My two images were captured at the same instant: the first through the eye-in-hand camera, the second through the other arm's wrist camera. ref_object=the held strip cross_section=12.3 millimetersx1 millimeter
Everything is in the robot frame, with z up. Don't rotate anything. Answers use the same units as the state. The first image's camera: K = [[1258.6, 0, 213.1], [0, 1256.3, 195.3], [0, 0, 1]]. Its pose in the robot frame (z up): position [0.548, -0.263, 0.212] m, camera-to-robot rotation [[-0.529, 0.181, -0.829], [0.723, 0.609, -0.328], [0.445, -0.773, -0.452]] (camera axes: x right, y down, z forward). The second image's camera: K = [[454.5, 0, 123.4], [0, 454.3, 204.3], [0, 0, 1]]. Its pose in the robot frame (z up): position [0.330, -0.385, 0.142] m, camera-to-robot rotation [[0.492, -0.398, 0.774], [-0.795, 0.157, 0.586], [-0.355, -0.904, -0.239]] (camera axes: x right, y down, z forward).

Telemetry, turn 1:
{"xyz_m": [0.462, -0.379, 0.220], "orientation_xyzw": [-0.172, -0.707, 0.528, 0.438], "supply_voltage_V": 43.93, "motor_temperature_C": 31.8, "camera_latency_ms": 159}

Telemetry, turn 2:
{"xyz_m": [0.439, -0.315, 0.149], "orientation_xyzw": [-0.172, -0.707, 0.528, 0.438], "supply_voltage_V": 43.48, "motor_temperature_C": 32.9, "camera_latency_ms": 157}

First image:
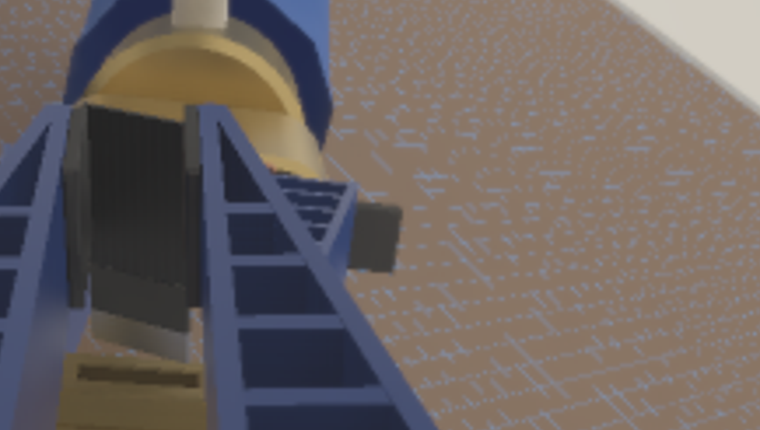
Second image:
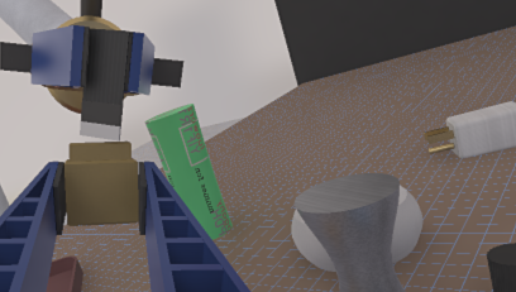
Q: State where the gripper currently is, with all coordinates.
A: [0.439, -0.315, 0.149]
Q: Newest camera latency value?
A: 157 ms
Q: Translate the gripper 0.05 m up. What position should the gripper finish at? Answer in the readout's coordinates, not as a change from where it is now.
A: [0.439, -0.315, 0.199]
